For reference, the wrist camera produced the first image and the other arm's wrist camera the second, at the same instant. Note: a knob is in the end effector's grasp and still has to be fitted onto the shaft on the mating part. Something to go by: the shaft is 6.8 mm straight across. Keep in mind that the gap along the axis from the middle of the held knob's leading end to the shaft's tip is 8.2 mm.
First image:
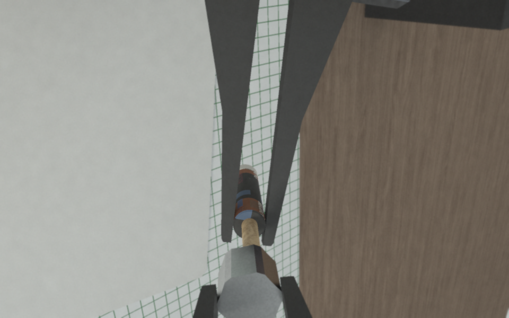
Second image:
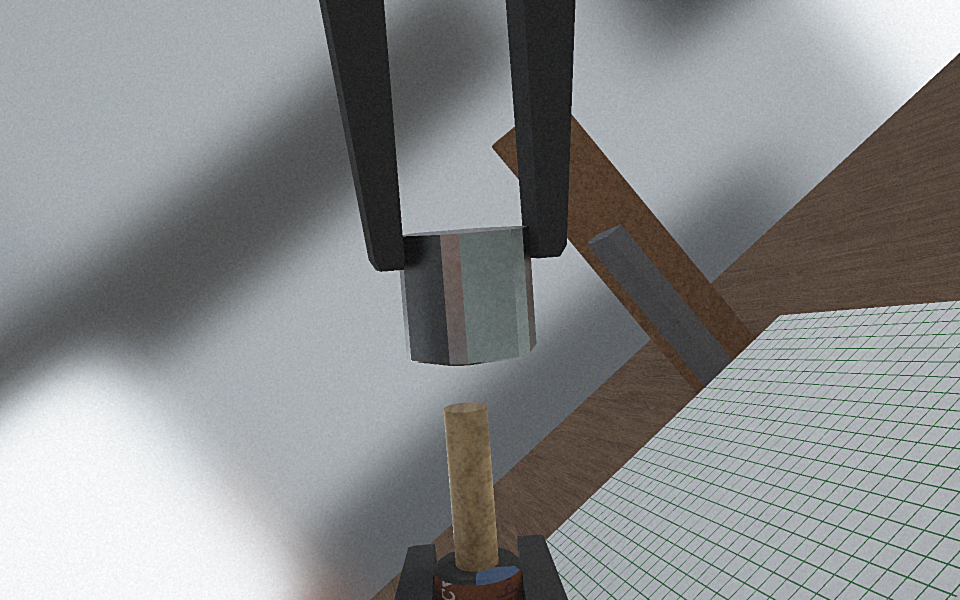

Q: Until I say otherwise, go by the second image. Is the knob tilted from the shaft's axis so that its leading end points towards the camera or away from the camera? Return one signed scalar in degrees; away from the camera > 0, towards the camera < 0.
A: 1
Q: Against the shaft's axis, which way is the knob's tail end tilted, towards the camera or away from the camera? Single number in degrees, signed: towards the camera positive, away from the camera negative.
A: 1
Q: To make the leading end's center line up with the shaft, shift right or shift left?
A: left
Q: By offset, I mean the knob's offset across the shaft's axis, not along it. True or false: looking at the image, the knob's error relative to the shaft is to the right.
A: True
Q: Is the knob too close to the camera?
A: No.
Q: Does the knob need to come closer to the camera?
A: Yes.
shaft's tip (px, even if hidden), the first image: [252, 254]
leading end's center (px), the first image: [247, 270]
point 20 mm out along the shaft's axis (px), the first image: [255, 285]
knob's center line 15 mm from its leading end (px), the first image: [249, 294]
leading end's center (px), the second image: [472, 352]
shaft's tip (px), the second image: [465, 407]
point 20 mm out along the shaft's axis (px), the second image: [455, 278]
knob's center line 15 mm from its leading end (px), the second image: [465, 256]
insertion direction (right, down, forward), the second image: [0.07, 0.99, 0.09]
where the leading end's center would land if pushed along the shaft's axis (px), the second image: [476, 404]
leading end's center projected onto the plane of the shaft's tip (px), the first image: [246, 258]
